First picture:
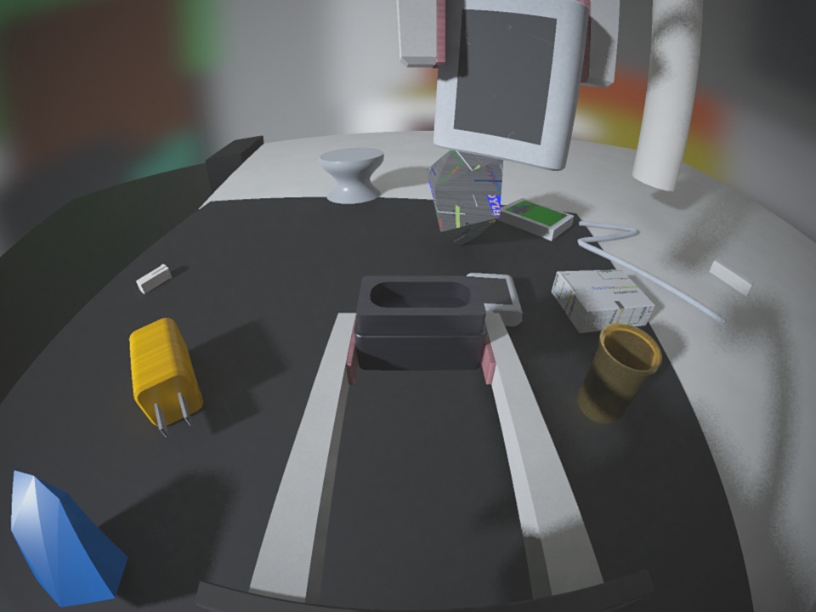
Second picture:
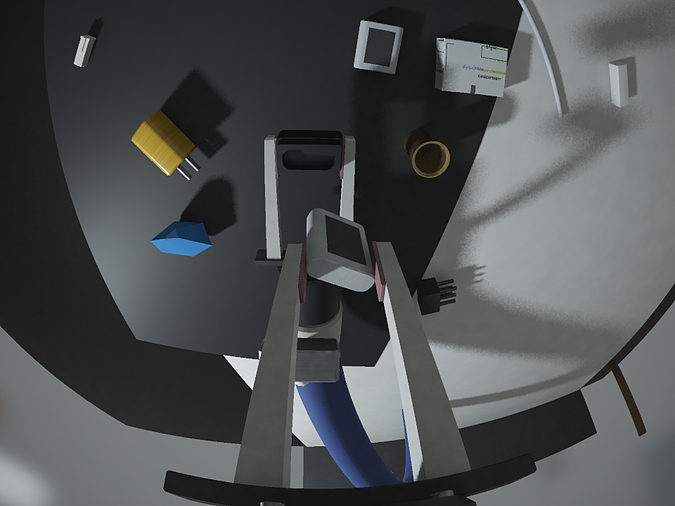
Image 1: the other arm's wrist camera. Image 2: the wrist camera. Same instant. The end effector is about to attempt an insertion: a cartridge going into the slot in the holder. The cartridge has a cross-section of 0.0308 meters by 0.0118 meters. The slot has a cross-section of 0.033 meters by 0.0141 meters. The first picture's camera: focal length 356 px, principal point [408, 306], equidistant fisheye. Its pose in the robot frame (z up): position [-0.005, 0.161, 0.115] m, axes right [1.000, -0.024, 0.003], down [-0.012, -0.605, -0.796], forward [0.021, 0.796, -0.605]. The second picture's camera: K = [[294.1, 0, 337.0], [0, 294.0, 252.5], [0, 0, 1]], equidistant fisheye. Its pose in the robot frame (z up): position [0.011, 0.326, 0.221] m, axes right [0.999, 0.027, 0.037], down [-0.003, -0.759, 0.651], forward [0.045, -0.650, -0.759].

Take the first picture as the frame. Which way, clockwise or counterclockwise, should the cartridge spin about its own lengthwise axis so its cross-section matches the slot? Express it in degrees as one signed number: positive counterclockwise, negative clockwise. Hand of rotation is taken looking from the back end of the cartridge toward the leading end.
+26
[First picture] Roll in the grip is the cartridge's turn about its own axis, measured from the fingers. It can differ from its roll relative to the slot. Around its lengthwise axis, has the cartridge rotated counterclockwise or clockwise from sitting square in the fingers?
clockwise
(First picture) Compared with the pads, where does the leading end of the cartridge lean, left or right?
left
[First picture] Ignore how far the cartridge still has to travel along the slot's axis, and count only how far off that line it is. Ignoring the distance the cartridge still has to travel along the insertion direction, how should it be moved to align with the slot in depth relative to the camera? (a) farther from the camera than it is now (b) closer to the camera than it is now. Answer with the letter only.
a
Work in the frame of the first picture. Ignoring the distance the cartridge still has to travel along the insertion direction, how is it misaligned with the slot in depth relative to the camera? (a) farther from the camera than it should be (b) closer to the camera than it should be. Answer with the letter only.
b
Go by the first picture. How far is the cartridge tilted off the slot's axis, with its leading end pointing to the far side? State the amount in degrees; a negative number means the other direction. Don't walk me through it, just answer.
-1
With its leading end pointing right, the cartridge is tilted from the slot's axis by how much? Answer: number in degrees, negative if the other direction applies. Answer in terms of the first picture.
-2
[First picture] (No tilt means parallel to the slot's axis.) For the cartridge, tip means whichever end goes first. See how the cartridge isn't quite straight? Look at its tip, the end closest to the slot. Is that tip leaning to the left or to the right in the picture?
Left
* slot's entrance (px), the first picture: [420, 294]
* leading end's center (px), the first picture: [498, 153]
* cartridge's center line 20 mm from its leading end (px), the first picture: [509, 68]
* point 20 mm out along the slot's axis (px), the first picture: [422, 239]
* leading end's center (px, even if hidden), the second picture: [335, 224]
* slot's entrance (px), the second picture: [308, 160]
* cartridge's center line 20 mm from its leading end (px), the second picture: [338, 250]
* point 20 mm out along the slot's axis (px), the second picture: [306, 174]
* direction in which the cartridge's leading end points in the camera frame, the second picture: [-0.07, -0.66, 0.75]
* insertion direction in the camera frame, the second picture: [-0.03, -0.67, 0.74]
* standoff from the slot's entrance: 50.0 mm
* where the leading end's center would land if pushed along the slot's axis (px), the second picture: [333, 179]
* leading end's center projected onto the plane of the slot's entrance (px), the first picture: [476, 320]
